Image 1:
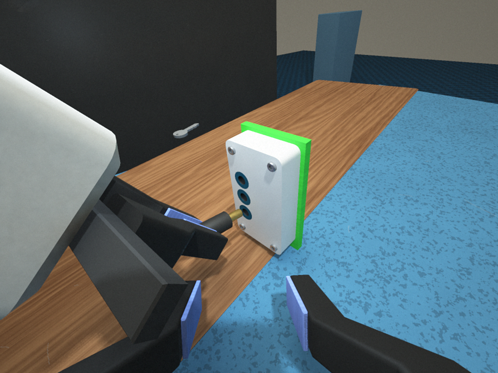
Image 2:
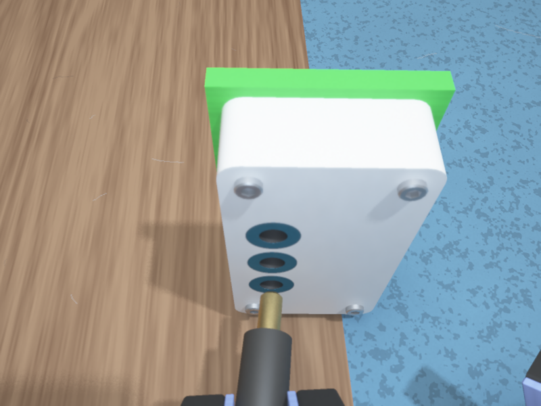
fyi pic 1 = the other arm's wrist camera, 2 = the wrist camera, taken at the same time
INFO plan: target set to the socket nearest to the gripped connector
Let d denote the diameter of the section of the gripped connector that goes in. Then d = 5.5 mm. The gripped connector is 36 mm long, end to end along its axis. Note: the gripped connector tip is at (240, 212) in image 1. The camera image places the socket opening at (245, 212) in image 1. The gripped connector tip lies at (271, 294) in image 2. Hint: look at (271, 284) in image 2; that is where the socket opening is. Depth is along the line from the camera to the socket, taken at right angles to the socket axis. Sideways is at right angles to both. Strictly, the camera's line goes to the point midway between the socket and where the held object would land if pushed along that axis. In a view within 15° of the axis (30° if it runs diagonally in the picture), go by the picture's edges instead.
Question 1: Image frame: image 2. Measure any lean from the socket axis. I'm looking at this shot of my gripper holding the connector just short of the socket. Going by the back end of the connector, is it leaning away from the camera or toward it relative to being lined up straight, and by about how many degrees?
Toward the camera, 6°

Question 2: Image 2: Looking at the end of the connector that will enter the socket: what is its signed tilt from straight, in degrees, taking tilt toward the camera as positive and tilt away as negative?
-6°

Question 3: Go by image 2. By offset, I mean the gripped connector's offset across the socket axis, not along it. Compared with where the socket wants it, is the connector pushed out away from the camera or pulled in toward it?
Pulled in

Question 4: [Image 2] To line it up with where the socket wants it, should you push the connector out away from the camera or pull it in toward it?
Push out
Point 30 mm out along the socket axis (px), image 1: (210, 239)
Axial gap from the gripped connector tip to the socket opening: 4.0 mm
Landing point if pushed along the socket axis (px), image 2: (271, 279)
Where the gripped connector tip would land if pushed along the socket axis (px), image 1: (245, 208)
